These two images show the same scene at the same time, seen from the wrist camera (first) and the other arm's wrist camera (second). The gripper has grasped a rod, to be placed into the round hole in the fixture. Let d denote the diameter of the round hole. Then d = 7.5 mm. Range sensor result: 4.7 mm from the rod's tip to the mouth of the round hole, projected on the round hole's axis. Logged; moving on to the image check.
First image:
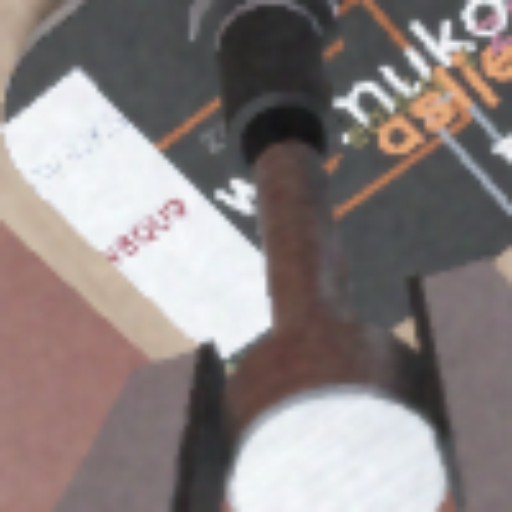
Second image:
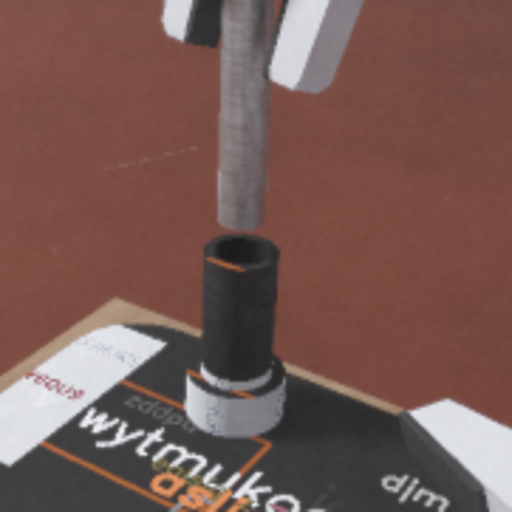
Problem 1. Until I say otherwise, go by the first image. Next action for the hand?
It's lined up and straight, so push it straight in.
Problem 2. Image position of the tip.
[289, 173]
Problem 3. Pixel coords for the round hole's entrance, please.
[284, 143]
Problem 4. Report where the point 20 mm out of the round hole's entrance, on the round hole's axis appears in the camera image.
[305, 272]
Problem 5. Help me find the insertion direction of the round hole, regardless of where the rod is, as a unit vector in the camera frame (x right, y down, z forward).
[-0.10, -0.48, 0.87]
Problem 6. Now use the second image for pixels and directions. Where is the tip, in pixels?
[241, 219]
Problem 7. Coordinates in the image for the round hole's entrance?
[241, 251]
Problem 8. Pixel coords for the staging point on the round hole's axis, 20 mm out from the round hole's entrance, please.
[247, 108]
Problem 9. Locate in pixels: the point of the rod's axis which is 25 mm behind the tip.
[247, 33]
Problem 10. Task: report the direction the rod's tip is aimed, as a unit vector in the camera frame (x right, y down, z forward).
[0.01, 0.80, 0.59]
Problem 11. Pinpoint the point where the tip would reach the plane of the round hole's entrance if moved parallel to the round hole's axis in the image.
[239, 251]
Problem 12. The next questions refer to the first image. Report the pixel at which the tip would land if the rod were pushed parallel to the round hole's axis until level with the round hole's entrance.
[284, 146]
